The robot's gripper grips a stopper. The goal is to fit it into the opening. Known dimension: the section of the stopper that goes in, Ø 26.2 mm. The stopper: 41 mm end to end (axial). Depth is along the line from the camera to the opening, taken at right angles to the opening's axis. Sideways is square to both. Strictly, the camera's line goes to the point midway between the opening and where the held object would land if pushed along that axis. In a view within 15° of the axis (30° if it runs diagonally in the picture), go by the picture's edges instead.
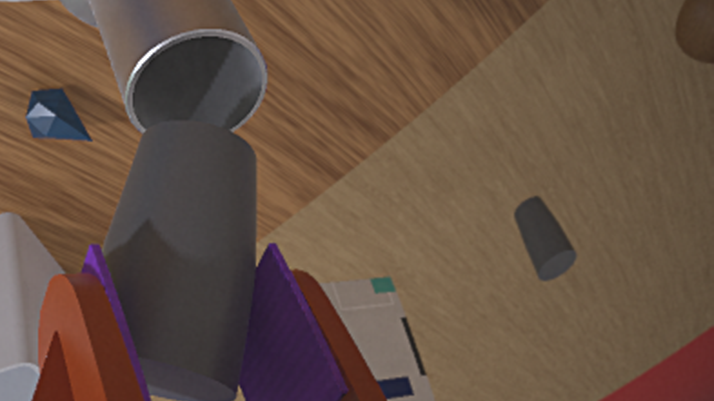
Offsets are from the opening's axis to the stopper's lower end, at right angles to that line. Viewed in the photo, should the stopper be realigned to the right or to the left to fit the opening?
Right
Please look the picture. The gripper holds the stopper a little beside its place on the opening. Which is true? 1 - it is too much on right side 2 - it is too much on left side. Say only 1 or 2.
2
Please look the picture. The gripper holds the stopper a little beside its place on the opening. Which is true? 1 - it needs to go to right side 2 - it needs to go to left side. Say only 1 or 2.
1
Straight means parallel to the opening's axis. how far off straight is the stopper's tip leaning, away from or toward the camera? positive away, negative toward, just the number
-10°
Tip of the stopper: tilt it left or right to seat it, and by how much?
Left by 26°
